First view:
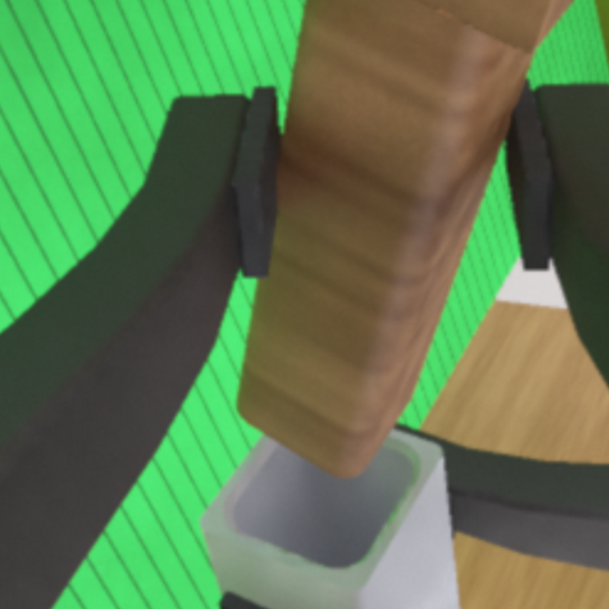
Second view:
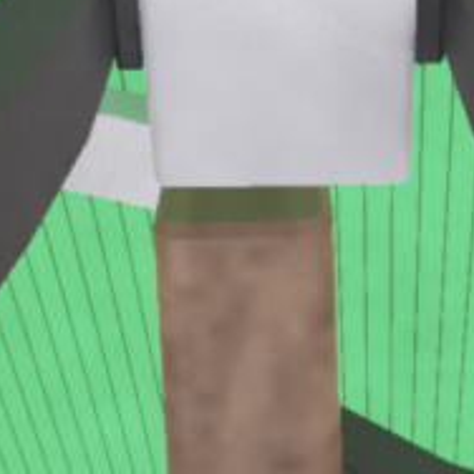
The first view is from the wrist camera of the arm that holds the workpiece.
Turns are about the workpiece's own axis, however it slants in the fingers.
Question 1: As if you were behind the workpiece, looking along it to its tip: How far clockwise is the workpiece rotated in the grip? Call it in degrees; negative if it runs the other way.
29
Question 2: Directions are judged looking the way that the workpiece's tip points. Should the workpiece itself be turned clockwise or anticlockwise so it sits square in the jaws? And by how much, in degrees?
anticlockwise, 29°
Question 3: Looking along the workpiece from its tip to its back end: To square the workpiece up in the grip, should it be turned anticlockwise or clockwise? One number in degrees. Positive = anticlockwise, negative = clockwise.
-29
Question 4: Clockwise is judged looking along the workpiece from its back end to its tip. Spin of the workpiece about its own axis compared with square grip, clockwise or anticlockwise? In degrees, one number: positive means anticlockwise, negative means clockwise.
-29
